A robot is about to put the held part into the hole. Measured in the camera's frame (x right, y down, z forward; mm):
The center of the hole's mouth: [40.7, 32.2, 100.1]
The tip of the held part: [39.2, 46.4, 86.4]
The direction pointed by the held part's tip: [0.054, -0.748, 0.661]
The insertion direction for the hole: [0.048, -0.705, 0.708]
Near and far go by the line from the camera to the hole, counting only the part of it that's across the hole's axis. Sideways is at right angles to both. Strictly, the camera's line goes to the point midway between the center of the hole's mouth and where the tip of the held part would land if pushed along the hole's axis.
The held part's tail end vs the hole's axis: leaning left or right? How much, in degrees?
Left, 2°
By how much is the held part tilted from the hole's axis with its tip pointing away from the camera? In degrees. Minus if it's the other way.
-3
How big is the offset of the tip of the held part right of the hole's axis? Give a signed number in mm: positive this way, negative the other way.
-0.6
